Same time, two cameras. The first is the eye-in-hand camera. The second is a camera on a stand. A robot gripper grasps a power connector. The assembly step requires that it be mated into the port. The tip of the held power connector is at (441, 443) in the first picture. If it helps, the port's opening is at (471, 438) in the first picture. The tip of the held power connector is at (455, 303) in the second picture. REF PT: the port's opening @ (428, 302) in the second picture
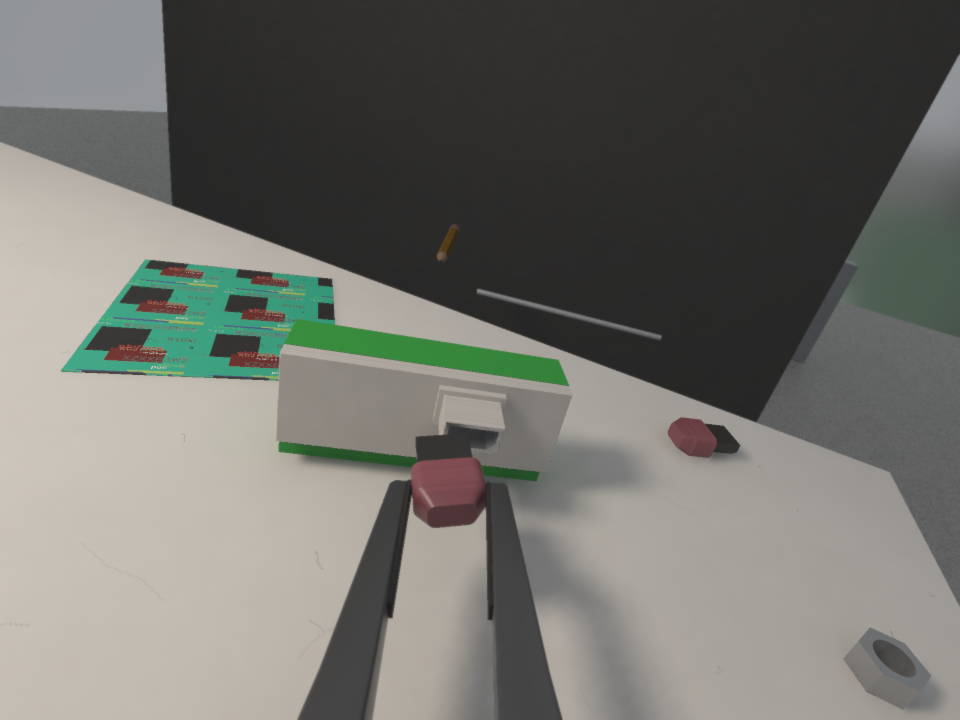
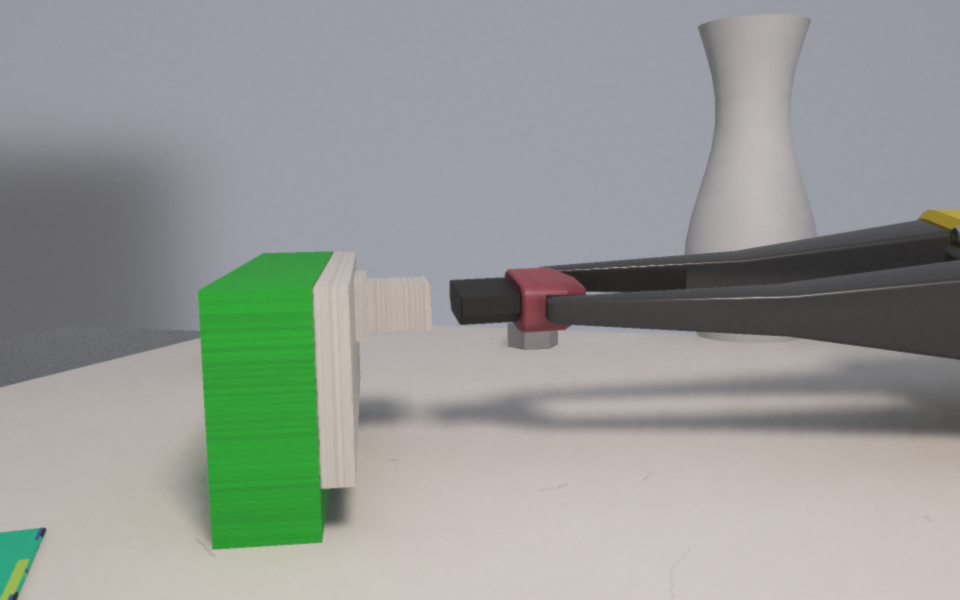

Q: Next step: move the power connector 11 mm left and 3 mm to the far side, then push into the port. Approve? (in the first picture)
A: Not yet. That move goes the wrong way. Tilt the power connector's back end 5° left, pivoting on its leading end. Turn it 10° clockwise, as seen from its back end. Move the power connector 11 mm right and 3 mm to the far side. Then slide it straight in.

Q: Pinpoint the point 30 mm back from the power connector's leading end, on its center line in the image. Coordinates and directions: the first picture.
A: (451, 508)

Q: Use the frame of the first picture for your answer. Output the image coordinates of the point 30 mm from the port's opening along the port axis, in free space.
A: (478, 499)

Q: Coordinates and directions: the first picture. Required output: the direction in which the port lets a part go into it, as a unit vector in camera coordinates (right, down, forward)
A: [-0.08, -0.48, 0.87]

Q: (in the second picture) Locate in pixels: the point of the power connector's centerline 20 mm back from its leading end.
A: (530, 299)

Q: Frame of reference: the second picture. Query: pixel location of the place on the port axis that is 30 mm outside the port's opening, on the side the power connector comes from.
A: (539, 298)

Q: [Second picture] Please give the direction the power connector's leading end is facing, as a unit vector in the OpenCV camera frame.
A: [-0.98, 0.05, -0.19]

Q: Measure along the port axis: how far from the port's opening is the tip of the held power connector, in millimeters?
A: 6 mm

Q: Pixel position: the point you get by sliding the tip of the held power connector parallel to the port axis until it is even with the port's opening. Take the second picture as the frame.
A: (431, 304)

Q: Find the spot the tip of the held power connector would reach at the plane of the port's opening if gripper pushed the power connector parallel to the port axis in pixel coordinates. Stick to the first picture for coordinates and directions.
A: (441, 432)
